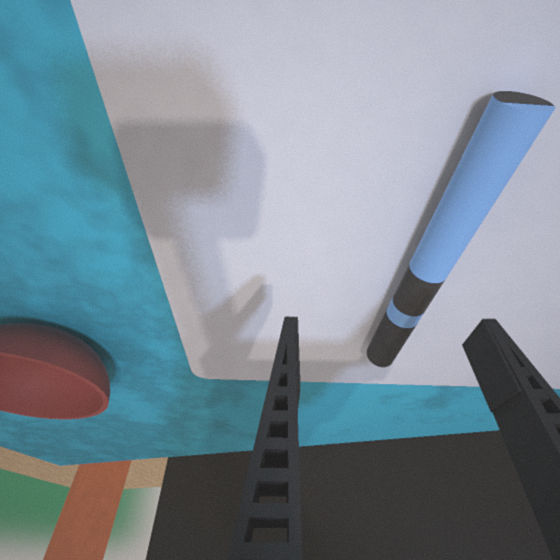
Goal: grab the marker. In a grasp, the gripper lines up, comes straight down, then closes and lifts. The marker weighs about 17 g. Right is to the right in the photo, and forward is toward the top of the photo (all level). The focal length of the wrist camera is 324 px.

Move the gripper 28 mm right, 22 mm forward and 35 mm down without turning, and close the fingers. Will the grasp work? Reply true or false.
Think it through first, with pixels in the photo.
Open fingertips: (373, 216) and (536, 218)
Their height above the table: 9 mm
Way in: clear.
The fingers overlap it by 7 mm from their tips.
Width at the pads: 16 mm
Once gripped, the pads press on it about 5° from head-on.
Weight: about 17 g
Center of mass: (425, 274), 31 mm horizontally from the middle of where it's gripped
The pads can hold that.
Answer: true

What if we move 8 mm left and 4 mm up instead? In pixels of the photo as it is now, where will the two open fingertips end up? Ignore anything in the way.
(273, 338) and (451, 340)
